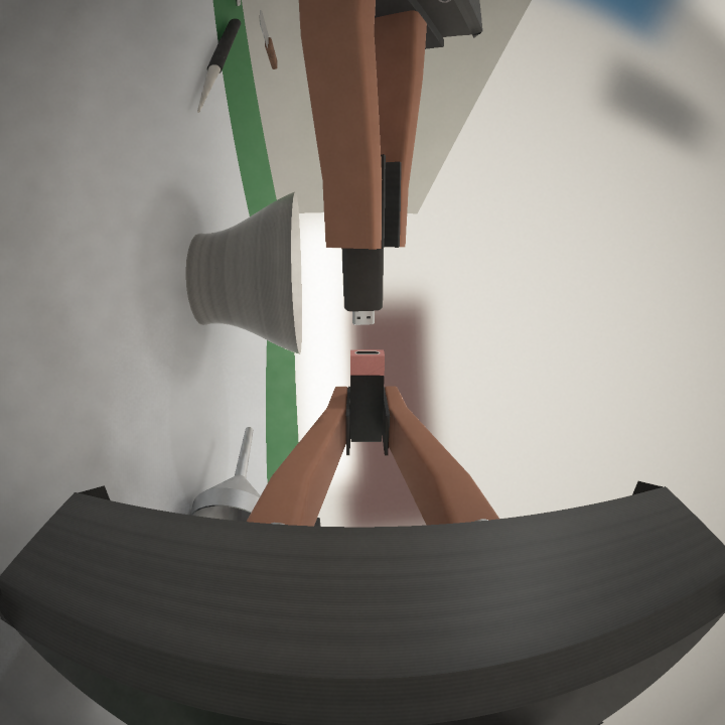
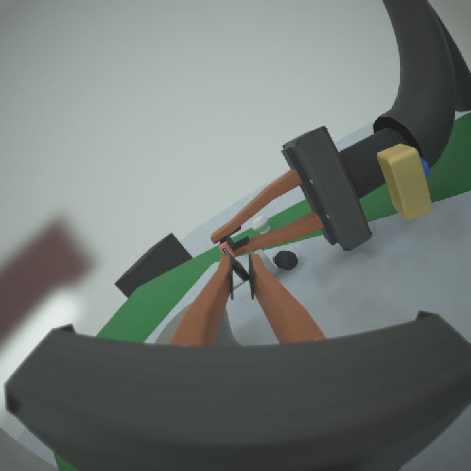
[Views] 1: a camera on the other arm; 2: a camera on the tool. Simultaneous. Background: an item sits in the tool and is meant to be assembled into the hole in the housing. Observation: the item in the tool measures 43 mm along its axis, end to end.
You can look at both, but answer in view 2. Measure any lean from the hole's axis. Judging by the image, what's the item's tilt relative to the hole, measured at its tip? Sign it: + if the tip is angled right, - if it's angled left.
-15°
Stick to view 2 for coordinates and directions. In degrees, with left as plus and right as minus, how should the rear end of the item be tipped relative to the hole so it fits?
+15°
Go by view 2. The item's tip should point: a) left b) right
b
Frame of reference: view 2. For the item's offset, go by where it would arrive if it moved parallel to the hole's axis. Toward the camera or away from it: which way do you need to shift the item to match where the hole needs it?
Toward
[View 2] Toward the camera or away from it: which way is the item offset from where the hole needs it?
Away
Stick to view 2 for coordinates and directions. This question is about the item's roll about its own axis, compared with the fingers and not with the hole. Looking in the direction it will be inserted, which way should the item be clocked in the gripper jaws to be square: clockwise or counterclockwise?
Clockwise
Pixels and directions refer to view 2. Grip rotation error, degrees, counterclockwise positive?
+32°
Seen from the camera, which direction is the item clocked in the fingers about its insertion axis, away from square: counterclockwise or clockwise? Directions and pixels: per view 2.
counterclockwise
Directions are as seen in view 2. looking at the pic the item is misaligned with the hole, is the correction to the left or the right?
to the left
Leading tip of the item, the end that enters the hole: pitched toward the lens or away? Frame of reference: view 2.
Away
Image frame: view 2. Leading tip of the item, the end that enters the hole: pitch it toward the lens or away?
Toward the lens
